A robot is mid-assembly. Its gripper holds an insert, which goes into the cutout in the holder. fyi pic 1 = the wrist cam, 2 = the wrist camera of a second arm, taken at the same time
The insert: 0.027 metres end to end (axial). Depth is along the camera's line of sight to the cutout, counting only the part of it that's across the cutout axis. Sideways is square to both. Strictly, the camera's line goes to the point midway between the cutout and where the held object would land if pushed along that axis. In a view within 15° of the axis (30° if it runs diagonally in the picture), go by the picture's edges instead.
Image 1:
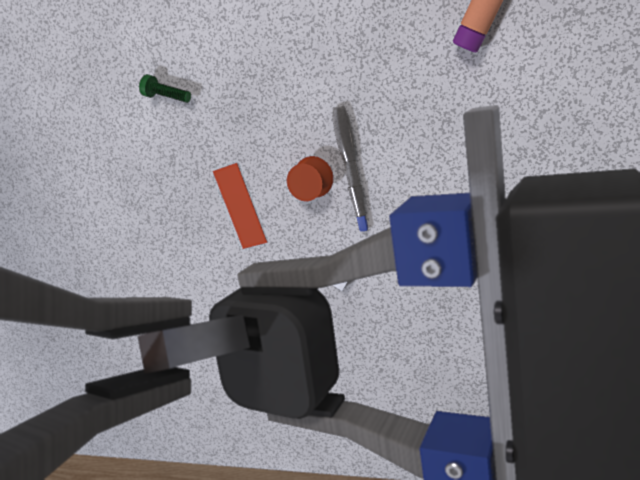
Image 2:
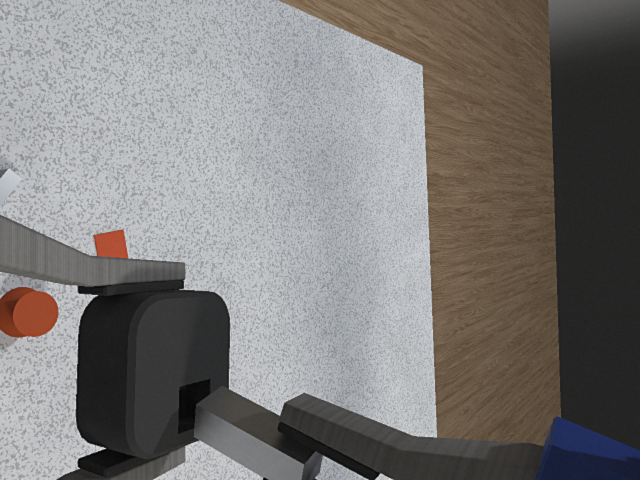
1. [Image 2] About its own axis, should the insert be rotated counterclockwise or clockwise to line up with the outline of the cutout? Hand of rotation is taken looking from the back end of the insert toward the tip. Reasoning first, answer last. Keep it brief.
Across its tip, its midline runs from (194, 420) to (220, 401)
Matched to the cutout, that would run from (195, 415) to (219, 406)
So it's rolled about 17° counterclockwise
Final answer: clockwise

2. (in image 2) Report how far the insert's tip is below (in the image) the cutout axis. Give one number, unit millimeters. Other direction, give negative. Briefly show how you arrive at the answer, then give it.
Tip at (208, 410), cutout at (194, 405)
Gap along the axis ≈ 2.8 mm
Pushed straight in, it lands at (198, 408)
Its miss has a component of 2.7 px down in the image
Scale that way ≈ 4.75 px/mm
Offset = 2.7 / 4.75 = 0.6 mm
Final answer: 0.6

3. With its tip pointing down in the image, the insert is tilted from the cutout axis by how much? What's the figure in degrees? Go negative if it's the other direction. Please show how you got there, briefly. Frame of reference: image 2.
Tip at (208, 410)
20 mm back along its center line: (283, 452)
If it were straight, that would be at (284, 425)
The difference has a component of 26.8 px down in the image
At about 5.21 px/mm, that's 26.8 / 5.21 = 5.1 mm
Its back end leans asin(5.1 / 20) = 15° that way, so its tip points up in the image
Final answer: -15

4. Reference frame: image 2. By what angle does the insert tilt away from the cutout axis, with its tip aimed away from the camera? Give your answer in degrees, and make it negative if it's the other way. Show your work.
If it were straight, the insert would be seen about 51° from end-on
It's seen about 62° from end-on
Its back end leans 62 - 51 = 11° away from the camera, so its tip points towards the camera
Final answer: -11

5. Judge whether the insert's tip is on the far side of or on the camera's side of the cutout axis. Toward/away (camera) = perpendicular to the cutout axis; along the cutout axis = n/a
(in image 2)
far side

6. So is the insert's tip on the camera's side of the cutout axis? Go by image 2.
no

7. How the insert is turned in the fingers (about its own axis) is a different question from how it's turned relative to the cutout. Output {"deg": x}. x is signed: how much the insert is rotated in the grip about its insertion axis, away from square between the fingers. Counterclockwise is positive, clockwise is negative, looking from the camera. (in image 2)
{"deg": 16}

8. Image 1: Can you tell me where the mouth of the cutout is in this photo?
(244, 333)

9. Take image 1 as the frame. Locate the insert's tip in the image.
(234, 334)

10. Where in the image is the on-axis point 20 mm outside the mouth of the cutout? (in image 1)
(196, 370)

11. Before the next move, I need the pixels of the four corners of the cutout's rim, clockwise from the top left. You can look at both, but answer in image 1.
(226, 314), (256, 318), (262, 352), (232, 347)

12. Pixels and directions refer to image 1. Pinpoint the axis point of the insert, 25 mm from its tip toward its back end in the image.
(159, 350)

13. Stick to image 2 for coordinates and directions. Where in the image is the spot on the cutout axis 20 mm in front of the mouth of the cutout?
(269, 419)

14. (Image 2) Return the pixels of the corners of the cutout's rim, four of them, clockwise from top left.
(179, 387), (210, 379), (209, 422), (178, 433)

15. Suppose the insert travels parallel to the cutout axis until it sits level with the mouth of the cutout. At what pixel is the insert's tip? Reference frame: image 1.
(240, 329)

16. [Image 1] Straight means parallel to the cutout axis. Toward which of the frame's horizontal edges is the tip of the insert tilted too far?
Toward the bottom edge
